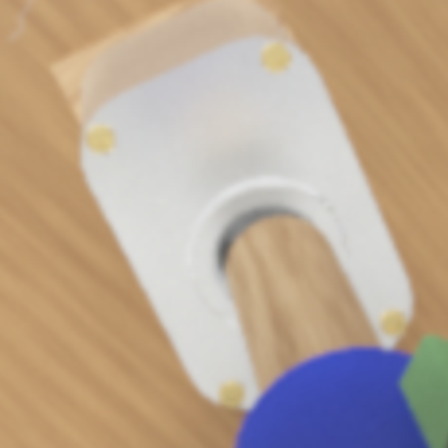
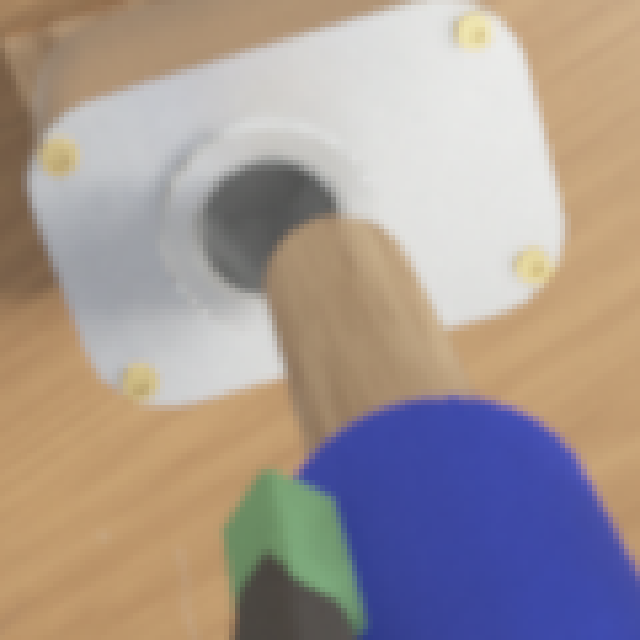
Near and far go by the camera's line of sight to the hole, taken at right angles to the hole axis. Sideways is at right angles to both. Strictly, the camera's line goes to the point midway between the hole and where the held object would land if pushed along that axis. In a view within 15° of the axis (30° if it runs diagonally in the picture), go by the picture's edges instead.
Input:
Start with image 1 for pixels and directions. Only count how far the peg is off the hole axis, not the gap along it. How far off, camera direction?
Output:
6 mm too close to the camera.

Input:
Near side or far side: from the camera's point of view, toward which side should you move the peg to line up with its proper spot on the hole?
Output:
Far side

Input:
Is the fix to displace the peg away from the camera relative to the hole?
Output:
Yes
